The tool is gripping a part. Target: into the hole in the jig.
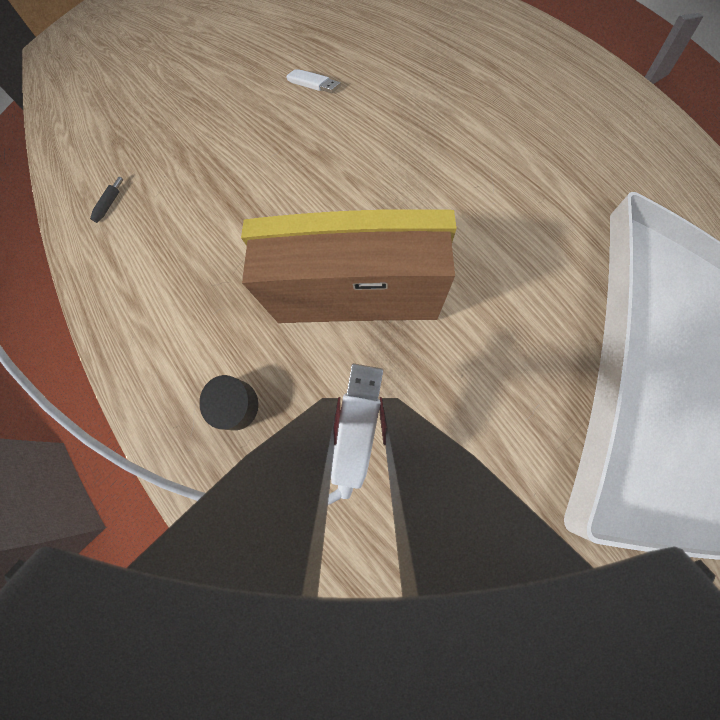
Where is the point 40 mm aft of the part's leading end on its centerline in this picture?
(349, 465)
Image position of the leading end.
(367, 366)
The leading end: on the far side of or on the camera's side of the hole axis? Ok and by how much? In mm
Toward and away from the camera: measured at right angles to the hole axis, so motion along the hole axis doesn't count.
Camera's side, 4.0 mm
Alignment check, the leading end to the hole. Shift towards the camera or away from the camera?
Away
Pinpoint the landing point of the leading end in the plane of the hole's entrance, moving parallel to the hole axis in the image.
(367, 282)
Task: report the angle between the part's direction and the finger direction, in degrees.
80.3°
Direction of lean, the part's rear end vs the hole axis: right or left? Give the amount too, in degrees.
Left, 10.4°
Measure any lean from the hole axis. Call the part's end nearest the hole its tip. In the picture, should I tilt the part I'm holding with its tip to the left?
Yes
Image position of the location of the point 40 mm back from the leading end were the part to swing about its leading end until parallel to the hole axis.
(368, 473)
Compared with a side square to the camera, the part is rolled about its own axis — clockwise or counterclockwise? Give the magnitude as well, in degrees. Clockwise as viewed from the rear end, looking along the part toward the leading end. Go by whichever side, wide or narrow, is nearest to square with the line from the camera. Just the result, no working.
Clockwise, 0.7°
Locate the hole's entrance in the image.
(370, 286)
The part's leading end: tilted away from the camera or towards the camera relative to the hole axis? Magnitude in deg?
Towards, 16.8°
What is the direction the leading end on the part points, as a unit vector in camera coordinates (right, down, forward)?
[0.17, -0.98, -0.08]
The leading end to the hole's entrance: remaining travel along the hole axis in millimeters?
34.3 mm
